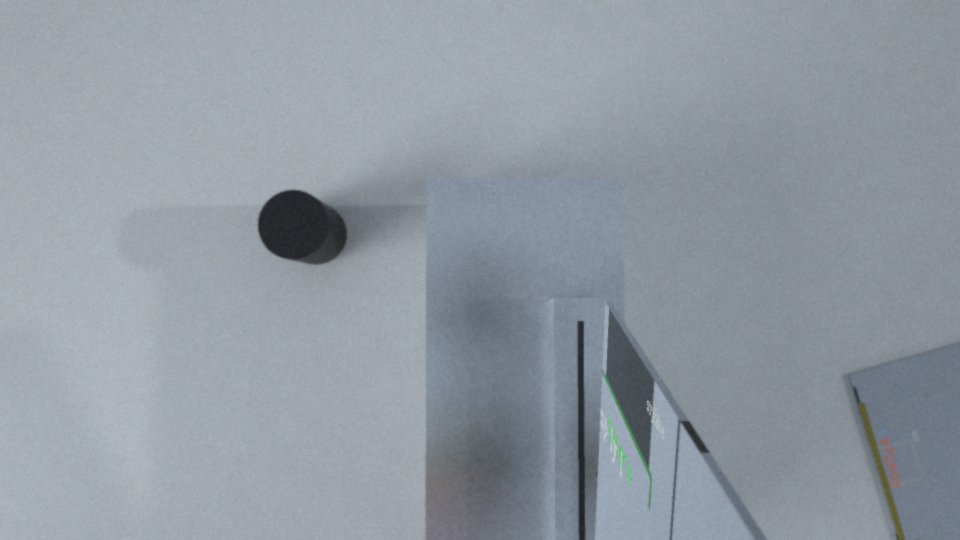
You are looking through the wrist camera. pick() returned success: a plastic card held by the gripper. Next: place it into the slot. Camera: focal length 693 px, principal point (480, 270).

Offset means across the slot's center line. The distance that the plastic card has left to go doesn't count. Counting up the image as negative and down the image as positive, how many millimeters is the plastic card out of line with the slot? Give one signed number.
-4.8 mm

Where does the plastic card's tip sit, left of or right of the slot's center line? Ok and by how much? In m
Right, 0.0010 m

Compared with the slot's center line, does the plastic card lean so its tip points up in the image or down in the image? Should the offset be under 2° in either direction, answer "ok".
Up

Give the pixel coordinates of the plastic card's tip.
(600, 460)

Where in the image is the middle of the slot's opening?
(581, 468)

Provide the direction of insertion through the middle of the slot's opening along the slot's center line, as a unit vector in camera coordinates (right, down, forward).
[-0.01, 0.04, 1.00]

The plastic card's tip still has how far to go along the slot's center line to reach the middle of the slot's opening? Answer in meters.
0.0147 m

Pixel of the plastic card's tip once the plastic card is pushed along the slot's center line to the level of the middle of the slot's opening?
(586, 442)

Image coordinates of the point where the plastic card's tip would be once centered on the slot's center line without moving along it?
(595, 490)
